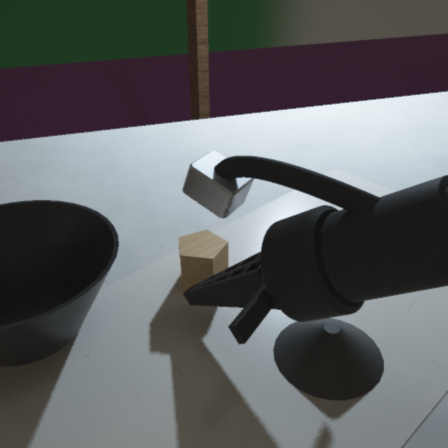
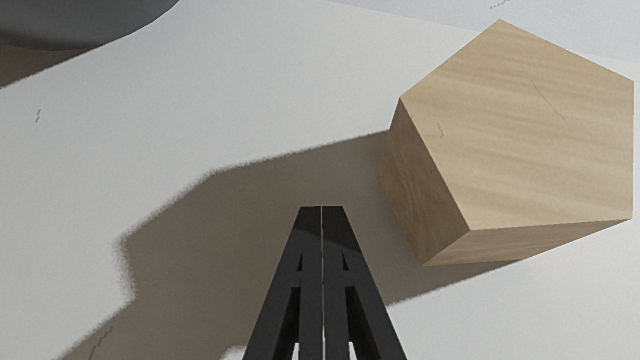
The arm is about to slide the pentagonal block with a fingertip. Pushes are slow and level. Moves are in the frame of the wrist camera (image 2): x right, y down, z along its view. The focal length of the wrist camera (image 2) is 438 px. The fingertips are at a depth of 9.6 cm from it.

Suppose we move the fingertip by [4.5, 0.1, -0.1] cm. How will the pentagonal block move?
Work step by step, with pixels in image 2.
The push goes from [321, 225] to [529, 231].
In image 2, it goes mostly right.
The center of mass is at [486, 164]. Projected to the push's height, it's at [479, 172].
The push's line passes below the center of mass.
Pushing right, below the center of mass, turns it counterclockwise.
Answer: It slides, and turns counterclockwise by about 50° (seen from above).

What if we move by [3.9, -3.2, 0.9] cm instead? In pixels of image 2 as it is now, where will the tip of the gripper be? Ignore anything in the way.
[481, 88]
